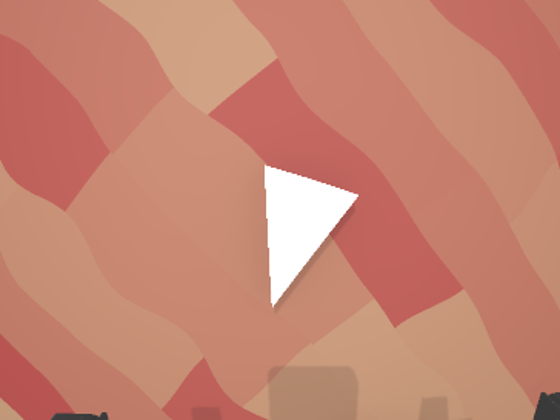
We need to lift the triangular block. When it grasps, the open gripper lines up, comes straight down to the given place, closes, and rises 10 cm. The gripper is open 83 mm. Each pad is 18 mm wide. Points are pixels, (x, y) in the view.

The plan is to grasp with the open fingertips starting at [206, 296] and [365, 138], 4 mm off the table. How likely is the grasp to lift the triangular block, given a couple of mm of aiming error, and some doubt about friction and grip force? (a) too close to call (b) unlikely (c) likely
a
